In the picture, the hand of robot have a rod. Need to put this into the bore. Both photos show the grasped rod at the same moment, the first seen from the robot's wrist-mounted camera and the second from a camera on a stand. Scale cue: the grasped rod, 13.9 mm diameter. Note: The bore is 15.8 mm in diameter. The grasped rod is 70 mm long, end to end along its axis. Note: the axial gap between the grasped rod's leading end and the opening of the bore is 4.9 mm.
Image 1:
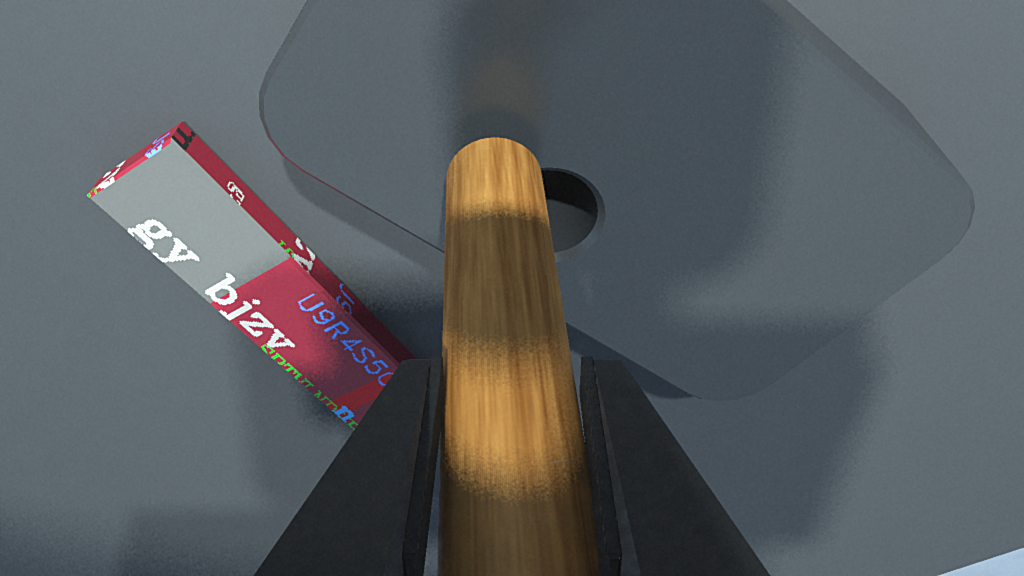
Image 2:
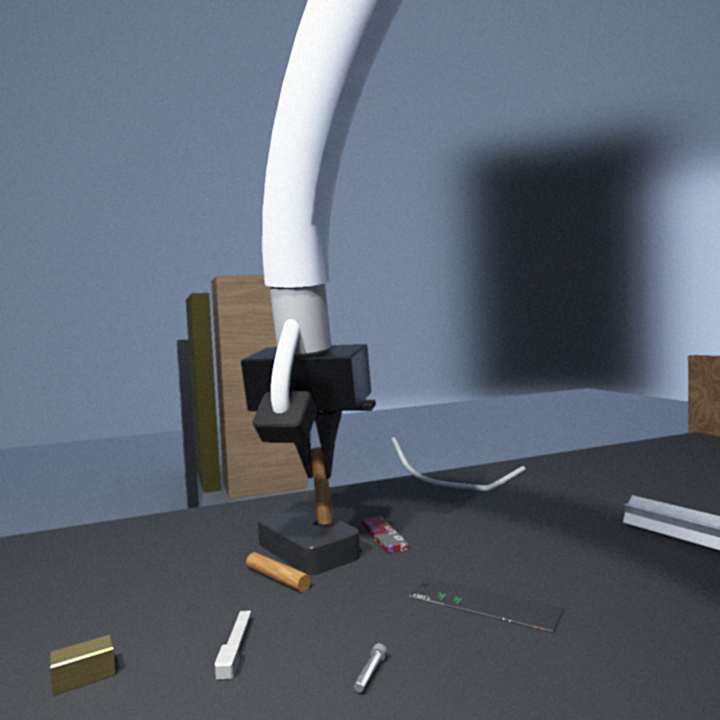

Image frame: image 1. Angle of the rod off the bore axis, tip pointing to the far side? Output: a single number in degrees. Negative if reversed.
1
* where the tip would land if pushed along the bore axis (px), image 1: (494, 163)
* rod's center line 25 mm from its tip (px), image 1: (501, 286)
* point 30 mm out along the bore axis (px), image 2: (319, 491)
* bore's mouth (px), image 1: (548, 217)
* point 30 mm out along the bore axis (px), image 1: (555, 348)
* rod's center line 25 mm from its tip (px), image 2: (322, 495)
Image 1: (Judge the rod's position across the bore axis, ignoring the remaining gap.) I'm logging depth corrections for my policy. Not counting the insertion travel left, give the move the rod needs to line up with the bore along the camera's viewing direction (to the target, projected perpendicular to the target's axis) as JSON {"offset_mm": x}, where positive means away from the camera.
{"offset_mm": 9.8}
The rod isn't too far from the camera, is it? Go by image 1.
No, it isn't.
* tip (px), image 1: (494, 180)
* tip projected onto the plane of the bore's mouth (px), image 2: (325, 526)
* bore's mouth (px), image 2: (321, 522)
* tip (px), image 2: (325, 521)
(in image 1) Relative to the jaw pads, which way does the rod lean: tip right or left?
left
